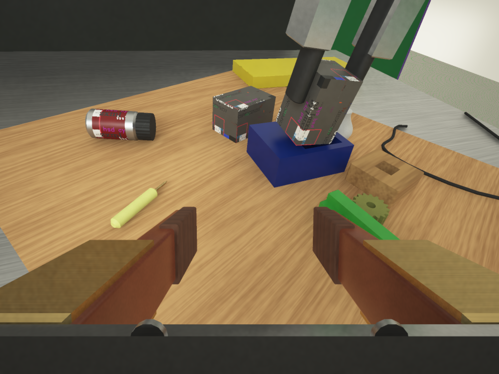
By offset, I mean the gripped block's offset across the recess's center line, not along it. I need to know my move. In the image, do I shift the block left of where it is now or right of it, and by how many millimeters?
Right of it, 7.6 mm
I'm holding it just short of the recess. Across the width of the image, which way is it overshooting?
To the left.
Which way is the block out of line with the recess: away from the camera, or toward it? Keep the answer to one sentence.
It is out of line toward the camera.
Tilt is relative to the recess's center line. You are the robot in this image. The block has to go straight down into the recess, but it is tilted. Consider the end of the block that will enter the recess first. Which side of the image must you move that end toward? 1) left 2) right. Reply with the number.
2
